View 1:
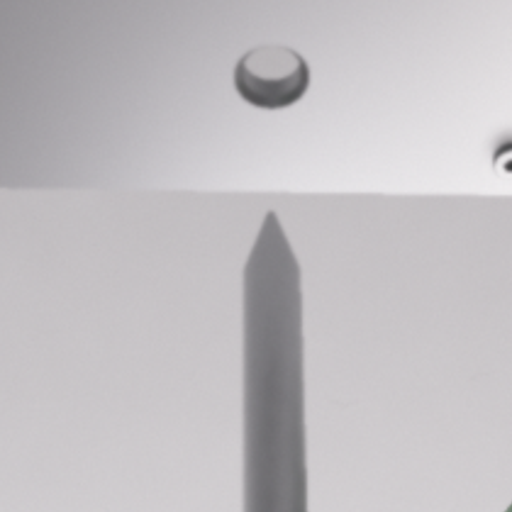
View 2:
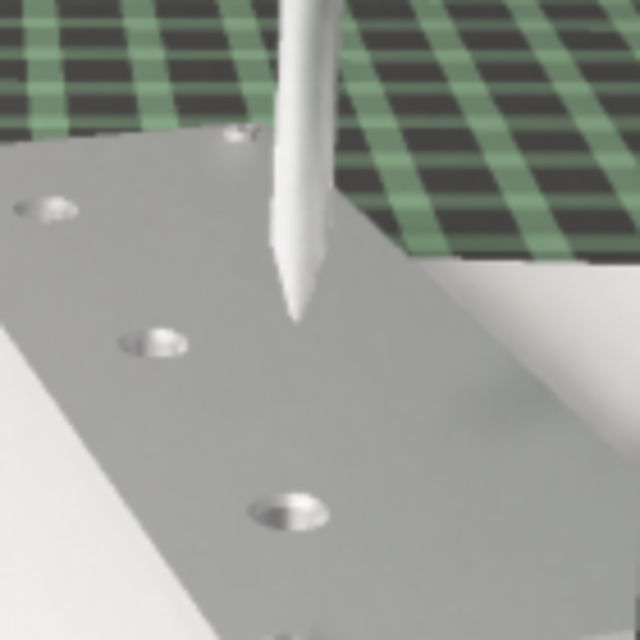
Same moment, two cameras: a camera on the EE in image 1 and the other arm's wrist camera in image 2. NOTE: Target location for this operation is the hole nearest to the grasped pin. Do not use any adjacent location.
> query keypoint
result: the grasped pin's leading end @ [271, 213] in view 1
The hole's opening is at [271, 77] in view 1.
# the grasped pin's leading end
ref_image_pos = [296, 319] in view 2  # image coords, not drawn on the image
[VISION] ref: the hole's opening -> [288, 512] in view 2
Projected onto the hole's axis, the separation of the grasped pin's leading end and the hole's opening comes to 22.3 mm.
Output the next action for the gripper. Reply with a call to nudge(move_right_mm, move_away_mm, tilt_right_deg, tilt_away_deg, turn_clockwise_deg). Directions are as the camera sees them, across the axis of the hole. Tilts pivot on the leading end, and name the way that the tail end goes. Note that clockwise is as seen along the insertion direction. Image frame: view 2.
nudge(0.0, 0.0, 0, 1, 0)
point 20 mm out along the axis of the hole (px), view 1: [271, 198]
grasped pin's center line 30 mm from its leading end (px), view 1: [274, 429]
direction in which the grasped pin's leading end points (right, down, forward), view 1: [0.00, -0.83, 0.55]
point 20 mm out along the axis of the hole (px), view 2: [295, 340]
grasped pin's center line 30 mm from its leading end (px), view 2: [310, 41]
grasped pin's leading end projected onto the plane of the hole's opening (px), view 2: [288, 512]
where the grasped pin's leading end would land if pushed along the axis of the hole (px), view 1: [271, 77]
